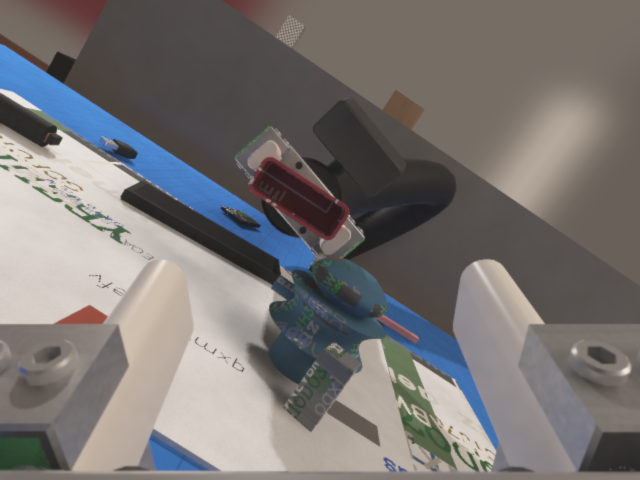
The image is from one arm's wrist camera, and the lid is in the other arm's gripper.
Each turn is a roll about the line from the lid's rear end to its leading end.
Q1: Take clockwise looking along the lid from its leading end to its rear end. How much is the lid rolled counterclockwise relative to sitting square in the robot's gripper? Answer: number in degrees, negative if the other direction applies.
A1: 16
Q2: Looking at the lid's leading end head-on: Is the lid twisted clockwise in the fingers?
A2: no
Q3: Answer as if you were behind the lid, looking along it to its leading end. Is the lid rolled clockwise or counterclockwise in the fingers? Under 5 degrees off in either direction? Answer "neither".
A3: clockwise
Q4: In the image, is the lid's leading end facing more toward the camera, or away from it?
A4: toward
